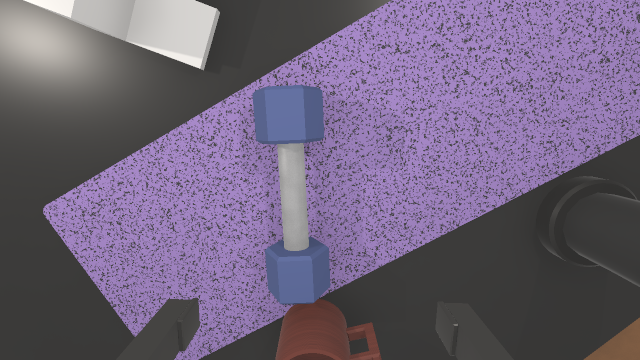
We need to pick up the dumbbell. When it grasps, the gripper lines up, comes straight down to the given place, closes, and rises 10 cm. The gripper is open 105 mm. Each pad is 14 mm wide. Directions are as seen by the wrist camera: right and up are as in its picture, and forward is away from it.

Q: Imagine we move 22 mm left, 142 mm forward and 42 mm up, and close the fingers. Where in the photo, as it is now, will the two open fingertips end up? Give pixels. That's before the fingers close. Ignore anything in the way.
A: (236, 197) and (353, 199)

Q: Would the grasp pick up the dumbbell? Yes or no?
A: No
